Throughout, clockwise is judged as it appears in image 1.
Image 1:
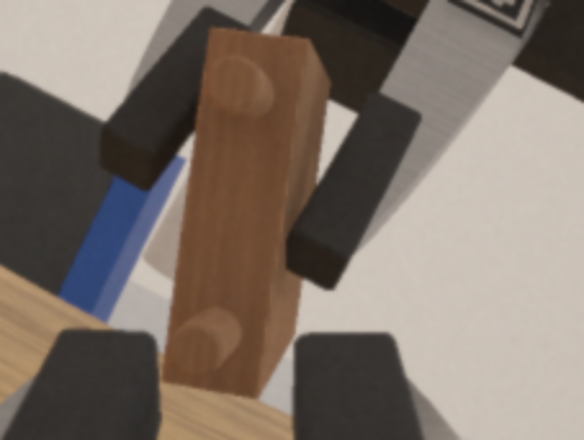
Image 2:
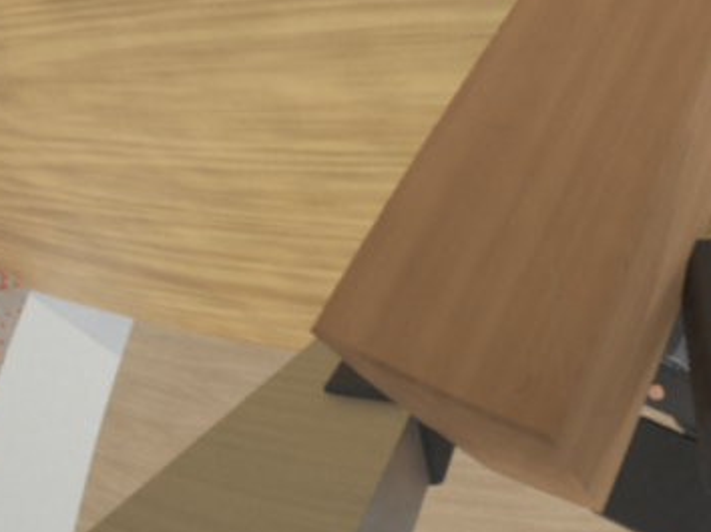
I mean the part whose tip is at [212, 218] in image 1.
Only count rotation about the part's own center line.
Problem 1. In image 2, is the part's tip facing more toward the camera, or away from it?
Away
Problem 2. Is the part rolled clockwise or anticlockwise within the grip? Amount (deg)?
Anticlockwise, 20°
